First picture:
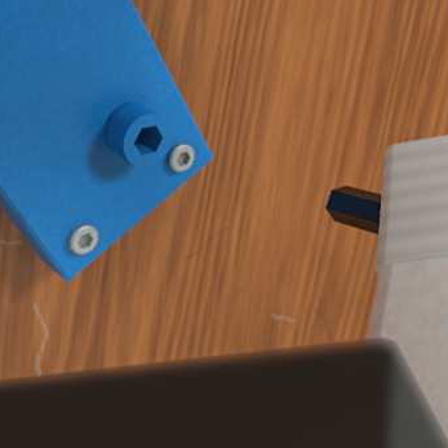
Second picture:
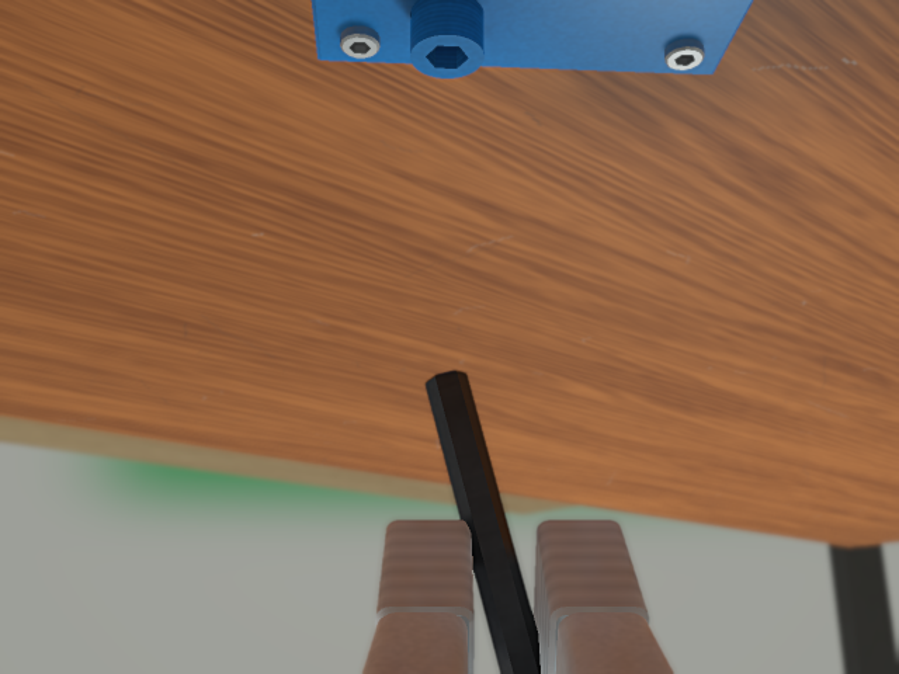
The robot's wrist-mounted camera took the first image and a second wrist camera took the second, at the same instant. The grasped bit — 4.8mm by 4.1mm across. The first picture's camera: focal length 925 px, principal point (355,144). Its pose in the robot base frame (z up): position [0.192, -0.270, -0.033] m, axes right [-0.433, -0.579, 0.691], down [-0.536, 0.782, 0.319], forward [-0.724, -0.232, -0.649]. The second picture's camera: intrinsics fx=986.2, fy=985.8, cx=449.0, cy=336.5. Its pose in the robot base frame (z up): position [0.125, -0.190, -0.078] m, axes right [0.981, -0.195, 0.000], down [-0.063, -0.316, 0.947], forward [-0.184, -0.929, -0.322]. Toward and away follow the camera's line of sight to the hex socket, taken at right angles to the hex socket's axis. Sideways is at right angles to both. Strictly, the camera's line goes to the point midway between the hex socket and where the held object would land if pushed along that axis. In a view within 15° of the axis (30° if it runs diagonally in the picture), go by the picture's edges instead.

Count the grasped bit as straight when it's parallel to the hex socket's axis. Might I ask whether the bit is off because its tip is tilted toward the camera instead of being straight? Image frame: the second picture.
Yes
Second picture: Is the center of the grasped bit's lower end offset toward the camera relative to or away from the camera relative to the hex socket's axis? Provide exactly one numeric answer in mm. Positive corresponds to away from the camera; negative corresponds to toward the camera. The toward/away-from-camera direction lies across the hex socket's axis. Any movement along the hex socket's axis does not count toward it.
6
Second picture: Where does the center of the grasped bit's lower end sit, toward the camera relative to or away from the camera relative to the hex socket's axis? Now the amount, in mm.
Away, 6 mm
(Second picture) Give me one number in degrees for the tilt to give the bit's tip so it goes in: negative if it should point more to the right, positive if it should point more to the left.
-14.6°
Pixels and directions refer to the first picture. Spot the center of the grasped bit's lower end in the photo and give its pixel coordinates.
(339,203)
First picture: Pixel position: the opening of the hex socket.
(148,140)
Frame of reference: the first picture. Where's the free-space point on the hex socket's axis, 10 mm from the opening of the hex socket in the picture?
(186,162)
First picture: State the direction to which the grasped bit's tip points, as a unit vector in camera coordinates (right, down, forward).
[-0.61, -0.12, 0.78]
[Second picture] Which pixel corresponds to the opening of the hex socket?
(447,57)
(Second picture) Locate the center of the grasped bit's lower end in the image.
(445,376)
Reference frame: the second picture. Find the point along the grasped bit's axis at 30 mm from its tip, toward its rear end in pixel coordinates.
(520,656)
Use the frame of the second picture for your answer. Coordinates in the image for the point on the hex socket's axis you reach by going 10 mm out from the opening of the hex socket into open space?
(447,133)
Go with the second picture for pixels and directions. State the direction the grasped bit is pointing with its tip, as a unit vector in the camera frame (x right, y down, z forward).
[-0.25, -0.93, 0.28]
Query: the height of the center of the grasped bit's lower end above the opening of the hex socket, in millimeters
37 mm
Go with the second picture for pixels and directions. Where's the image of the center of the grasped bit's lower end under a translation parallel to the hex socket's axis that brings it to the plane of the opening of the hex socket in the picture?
(445,85)
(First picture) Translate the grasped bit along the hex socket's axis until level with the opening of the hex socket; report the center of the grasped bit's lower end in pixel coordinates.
(176,116)
